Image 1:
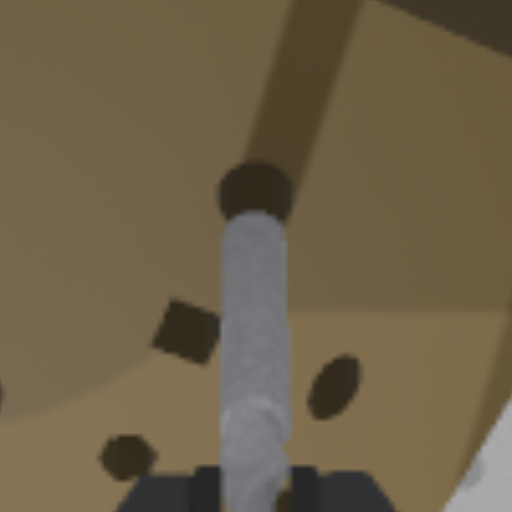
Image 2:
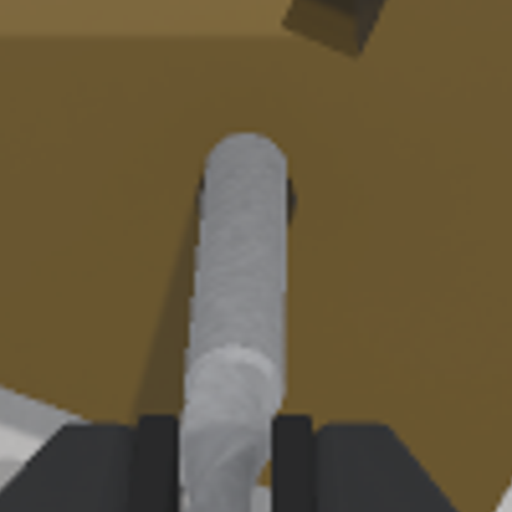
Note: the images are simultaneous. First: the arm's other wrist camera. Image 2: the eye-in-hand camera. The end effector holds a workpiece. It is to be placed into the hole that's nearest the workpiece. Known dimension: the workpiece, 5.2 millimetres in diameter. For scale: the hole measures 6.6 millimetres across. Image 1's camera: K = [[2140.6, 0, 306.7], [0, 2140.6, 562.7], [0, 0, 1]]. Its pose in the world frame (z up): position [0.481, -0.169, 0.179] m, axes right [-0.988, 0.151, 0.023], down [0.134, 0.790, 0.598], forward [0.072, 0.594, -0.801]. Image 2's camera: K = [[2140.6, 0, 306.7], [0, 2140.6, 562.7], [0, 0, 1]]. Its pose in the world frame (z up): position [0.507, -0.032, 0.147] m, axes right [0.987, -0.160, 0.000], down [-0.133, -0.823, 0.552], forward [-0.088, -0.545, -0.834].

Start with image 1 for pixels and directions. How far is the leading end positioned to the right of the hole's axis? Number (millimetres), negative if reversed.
-0.2

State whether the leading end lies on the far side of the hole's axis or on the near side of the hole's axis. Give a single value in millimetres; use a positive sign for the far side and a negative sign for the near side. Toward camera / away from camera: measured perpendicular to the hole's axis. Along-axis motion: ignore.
2.9

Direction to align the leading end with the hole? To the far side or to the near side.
Near side
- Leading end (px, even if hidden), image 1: (254, 236)
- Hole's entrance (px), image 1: (255, 196)
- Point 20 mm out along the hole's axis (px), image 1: (256, 318)
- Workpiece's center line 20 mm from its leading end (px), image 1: (254, 361)
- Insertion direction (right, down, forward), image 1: [-0.02, -0.60, 0.80]
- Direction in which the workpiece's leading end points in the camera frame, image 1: [-0.02, -0.60, 0.80]
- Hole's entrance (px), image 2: (245, 201)
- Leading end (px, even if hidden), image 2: (246, 168)
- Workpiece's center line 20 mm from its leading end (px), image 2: (238, 311)
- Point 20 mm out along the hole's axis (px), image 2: (237, 345)
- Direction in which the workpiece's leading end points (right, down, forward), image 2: [0.00, -0.55, 0.83]
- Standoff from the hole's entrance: 1.5 mm
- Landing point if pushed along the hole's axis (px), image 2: (247, 159)
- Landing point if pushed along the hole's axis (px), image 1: (254, 228)
